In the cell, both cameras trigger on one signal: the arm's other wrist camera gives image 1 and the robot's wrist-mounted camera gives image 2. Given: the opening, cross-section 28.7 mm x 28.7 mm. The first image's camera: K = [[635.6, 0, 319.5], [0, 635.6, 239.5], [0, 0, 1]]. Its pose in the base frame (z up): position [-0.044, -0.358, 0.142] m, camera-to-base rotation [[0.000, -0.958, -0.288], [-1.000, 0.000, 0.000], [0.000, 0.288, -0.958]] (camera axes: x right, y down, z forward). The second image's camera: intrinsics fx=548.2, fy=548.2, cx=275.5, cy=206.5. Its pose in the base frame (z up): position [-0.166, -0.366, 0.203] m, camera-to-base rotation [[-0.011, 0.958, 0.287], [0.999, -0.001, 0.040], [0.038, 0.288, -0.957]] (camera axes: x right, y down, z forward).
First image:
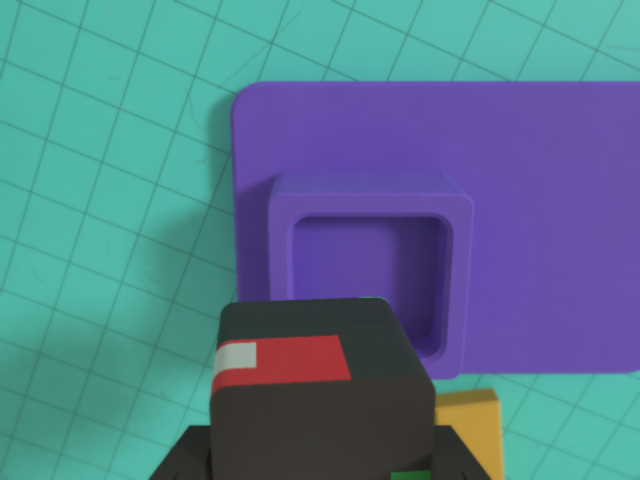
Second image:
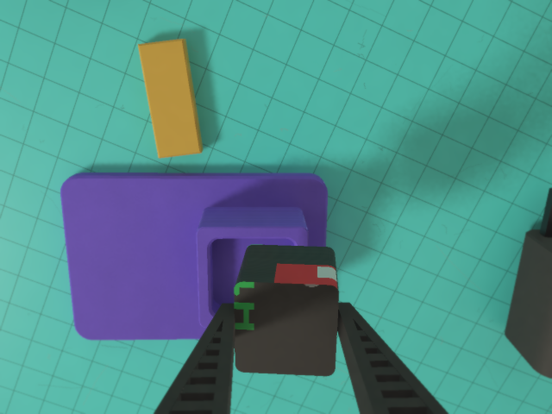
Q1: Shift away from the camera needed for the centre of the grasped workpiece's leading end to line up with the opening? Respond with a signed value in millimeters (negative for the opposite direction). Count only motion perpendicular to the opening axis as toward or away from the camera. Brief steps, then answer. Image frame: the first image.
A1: The first image: leading end at [306, 377], opening at [368, 291]
The second image: leading end at [289, 286], opening at [252, 279]
Let g be the gap along the axis, d the offset away from the first image's camera, and s the offset to the right in the first image
s ≈ -11.7 mm
In the first image it looks 11.5 mm out along the axis: 0.37 g + 0.92 d + 0.12 s = 11.5
In the second image it looks 2.2 mm out along the axis: 0.41 g - 0.91 d + 0.07 s = 2.2
Solving: g = 20.3 mm, d = 5.8 mm
=> -5.8
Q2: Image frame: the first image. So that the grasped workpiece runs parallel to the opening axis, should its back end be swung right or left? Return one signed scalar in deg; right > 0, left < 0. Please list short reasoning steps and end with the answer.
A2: Leading end at [306, 377]
20 mm back along its center line: [319, 450]
If it were straight, that would be at [303, 453]
The difference has a component of 15.6 px right
At about 7.67 px/mm, that's 15.6 / 7.67 = 2.0 mm
Its back end leans asin(2.0 / 20) = 6° that way, so its leading end points left
=> -6
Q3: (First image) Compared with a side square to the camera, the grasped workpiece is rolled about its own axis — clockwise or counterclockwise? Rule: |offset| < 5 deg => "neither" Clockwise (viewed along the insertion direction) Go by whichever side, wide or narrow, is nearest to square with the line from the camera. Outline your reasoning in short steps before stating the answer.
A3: Across its leading end, its midline runs from [223, 381] to [388, 373]
Square to the camera, that would run from [224, 392] to [388, 362]
So it's rolled about 8° clockwise
=> clockwise
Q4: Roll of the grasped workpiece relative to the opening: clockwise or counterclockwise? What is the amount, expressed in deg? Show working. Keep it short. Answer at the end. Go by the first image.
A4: Across its leading end, its midline runs from [223, 381] to [388, 373]
Matched to the opening, that would run from [223, 381] to [388, 373]
So it's rolled about 0°
=> 0 deg
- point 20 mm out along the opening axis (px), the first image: [377, 337]
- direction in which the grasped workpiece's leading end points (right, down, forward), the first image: [-0.10, -0.27, 0.96]
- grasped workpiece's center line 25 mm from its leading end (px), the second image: [285, 328]
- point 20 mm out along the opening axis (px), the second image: [252, 305]
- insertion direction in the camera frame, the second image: [-0.04, -0.29, 0.96]
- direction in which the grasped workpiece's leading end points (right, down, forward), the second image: [0.06, -0.30, 0.95]
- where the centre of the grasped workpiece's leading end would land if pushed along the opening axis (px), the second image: [285, 260]
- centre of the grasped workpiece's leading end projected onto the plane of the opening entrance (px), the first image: [309, 324]
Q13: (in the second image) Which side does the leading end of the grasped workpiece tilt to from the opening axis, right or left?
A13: right
